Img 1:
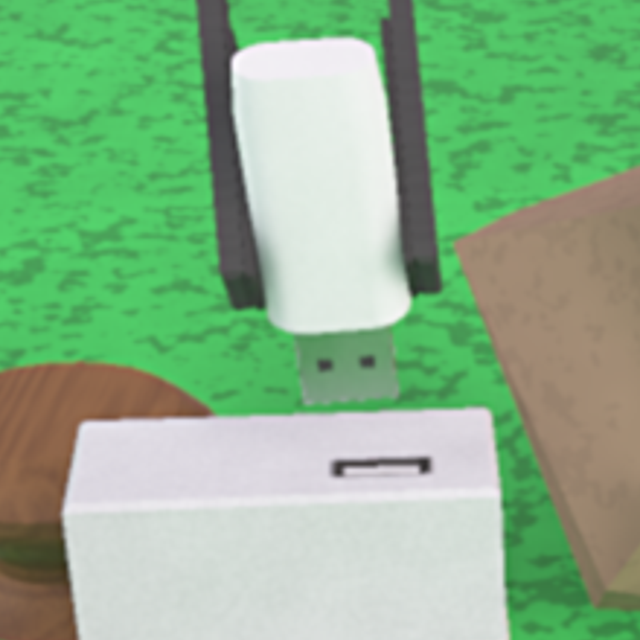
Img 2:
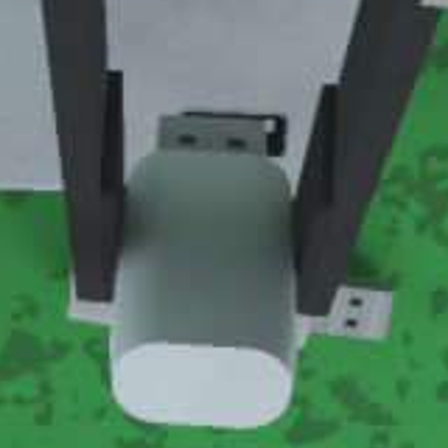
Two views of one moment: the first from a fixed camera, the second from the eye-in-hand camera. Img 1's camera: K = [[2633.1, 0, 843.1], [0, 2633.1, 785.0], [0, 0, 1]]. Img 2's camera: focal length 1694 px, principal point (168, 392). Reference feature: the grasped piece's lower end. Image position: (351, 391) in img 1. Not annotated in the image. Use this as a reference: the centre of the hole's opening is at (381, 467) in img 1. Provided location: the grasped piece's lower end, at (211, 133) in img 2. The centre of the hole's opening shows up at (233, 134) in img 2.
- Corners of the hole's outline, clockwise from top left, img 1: (332, 460), (430, 456), (431, 473), (332, 477)
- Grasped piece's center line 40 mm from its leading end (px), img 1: (310, 107)
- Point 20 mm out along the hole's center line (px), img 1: (372, 322)
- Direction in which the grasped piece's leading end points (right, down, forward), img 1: [0.00, 0.75, 0.67]
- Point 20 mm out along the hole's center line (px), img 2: (244, 198)
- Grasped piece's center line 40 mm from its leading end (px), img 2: (203, 345)
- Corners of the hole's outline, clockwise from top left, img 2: (181, 111), (287, 115), (284, 156), (178, 152)
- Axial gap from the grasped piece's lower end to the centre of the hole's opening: 9.2 mm
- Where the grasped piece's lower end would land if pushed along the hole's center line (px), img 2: (207, 106)
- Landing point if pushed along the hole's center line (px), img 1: (355, 457)
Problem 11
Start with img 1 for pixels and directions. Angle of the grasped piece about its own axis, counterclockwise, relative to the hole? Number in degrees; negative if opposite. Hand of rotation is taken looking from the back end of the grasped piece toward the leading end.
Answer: 0
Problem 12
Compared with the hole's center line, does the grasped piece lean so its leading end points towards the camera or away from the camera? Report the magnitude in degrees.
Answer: Away, 10°
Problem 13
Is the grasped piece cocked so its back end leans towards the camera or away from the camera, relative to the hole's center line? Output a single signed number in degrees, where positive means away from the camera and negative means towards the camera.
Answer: -10
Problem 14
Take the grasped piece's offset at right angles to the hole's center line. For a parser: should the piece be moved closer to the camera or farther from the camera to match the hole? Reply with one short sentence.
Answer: It should be moved closer to the camera.
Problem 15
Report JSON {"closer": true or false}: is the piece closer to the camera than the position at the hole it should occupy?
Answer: {"closer": false}
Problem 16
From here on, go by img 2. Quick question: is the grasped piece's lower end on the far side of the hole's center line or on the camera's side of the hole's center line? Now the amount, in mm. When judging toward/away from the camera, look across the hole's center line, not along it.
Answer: Camera's side, 3.9 mm
